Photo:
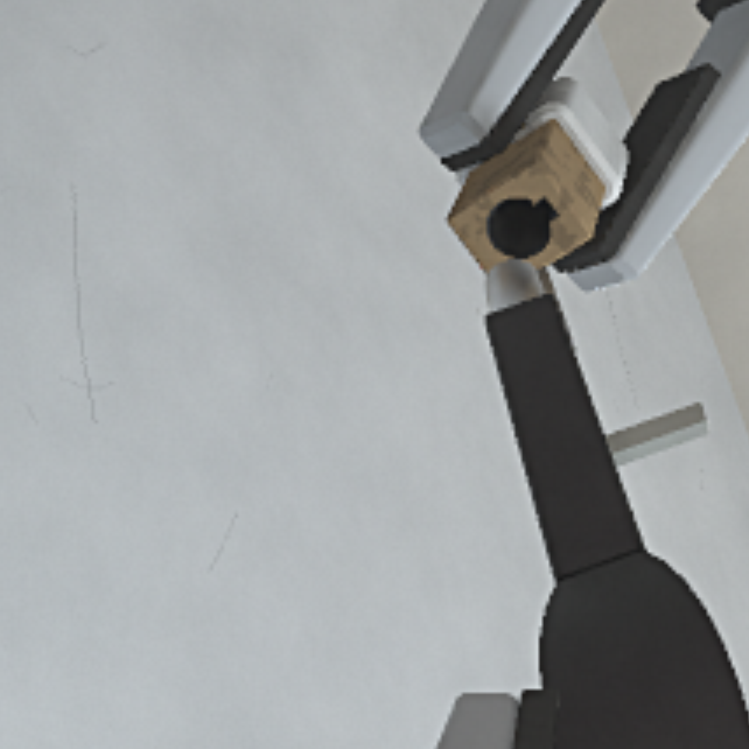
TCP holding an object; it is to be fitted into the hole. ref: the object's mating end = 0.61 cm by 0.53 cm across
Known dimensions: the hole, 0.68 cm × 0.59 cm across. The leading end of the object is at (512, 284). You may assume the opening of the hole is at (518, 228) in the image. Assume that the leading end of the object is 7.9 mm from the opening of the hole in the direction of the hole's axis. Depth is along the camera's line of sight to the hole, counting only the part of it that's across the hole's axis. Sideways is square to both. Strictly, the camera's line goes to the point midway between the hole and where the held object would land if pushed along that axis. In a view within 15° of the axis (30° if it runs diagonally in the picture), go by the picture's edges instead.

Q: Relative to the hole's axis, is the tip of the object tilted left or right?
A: left

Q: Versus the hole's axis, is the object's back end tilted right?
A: yes

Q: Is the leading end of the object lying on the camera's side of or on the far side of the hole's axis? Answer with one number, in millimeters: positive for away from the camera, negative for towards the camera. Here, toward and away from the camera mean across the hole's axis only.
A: 2.1

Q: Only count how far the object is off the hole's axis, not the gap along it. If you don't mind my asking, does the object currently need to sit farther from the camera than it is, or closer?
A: closer

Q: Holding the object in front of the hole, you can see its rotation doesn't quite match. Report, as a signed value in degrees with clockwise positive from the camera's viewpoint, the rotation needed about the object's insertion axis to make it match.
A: -20 degrees

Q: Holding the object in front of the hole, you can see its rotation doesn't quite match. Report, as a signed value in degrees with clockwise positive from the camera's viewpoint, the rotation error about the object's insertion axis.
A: +20 degrees

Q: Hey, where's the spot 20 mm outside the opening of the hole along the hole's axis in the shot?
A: (484, 312)

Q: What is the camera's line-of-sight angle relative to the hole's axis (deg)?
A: 23 degrees

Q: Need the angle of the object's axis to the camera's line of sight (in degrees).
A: 26 degrees

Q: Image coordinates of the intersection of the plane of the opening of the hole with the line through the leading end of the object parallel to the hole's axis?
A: (524, 252)

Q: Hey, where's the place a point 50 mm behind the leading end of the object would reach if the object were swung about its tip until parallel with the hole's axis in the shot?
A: (399, 580)

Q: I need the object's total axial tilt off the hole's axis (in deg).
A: 16 degrees
